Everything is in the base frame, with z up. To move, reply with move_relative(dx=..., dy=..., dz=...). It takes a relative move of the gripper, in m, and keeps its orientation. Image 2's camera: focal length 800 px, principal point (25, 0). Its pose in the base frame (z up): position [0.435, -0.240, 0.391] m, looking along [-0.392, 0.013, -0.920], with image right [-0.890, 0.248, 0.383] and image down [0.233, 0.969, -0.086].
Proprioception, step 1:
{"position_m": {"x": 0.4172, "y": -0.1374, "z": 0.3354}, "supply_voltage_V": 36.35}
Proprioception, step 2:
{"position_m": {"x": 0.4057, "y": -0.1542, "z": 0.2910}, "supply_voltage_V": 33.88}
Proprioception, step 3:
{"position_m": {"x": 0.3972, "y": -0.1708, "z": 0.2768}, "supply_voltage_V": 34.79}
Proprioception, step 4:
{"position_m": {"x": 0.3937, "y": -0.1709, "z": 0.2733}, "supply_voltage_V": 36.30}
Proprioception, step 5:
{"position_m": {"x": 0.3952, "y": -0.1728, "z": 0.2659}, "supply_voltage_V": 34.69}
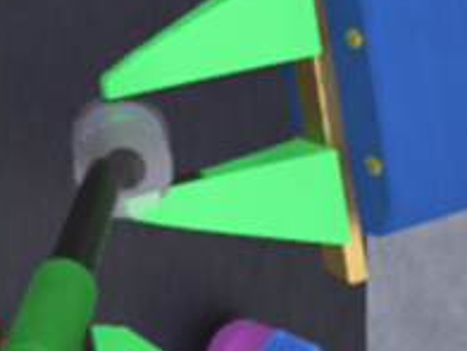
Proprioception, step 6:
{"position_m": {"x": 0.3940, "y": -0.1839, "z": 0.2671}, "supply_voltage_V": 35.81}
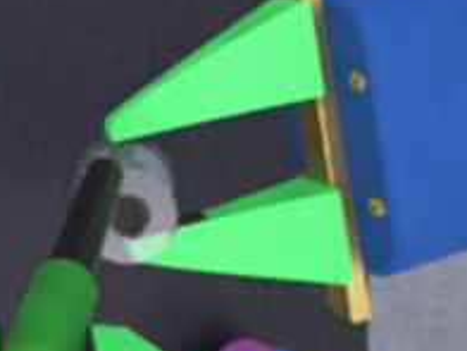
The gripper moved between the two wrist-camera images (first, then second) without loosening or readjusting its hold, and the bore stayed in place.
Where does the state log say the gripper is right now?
{"x": 0.3940, "y": -0.1839, "z": 0.2671}
